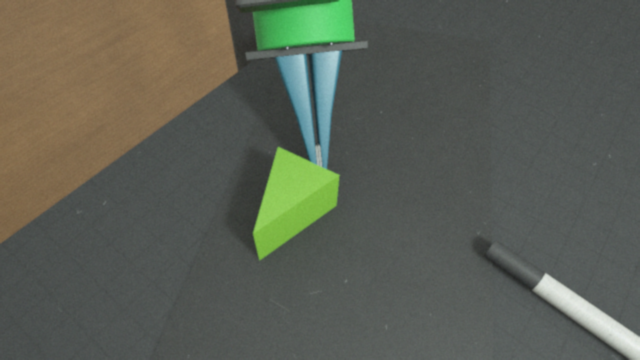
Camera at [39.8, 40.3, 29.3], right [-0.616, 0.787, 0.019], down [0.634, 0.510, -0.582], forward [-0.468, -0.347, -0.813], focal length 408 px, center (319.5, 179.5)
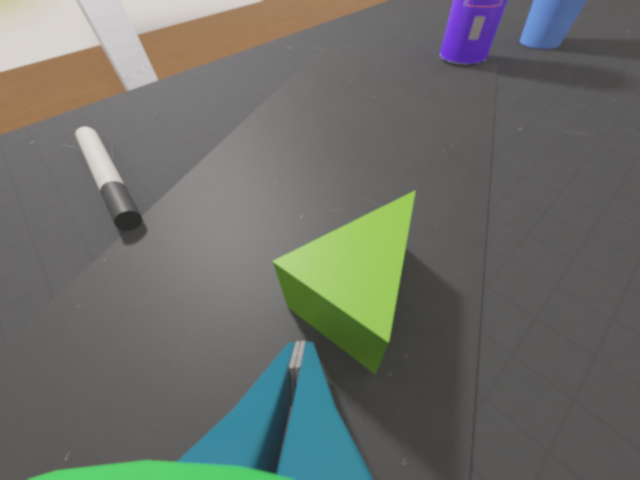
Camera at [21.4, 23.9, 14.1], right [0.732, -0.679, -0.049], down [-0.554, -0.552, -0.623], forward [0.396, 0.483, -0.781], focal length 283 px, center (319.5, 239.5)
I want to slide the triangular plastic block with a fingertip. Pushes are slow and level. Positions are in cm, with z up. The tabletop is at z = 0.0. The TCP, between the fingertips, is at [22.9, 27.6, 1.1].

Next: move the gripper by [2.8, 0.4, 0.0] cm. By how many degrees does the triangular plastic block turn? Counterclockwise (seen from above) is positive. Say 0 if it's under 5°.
0
